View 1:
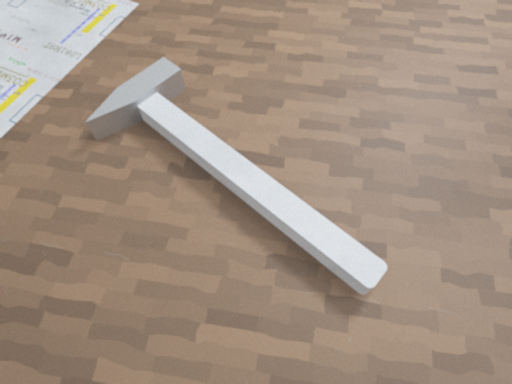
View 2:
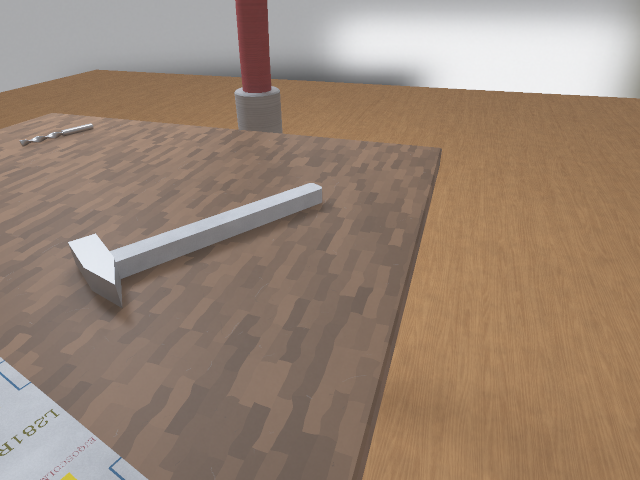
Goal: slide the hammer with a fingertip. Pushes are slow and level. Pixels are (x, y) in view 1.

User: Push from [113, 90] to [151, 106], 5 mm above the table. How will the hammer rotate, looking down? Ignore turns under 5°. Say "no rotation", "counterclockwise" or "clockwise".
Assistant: no rotation
